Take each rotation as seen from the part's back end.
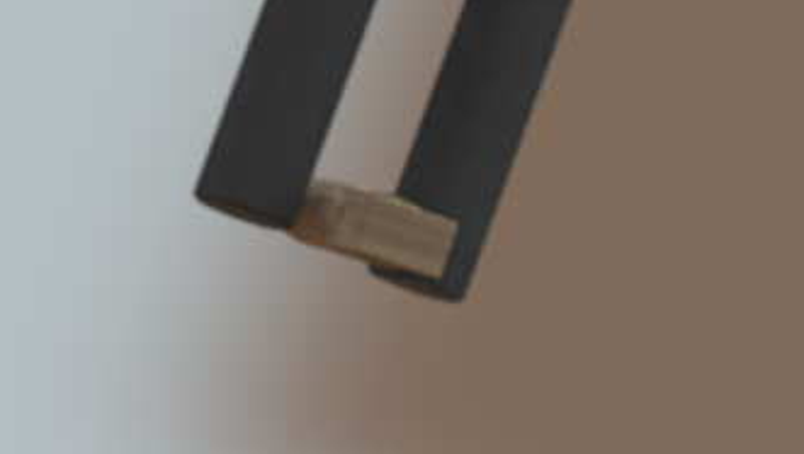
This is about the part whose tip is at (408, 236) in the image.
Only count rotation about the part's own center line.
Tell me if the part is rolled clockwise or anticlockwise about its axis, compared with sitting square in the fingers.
clockwise

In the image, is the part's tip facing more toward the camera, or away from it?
toward

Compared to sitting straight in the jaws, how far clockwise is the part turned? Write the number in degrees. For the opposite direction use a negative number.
4
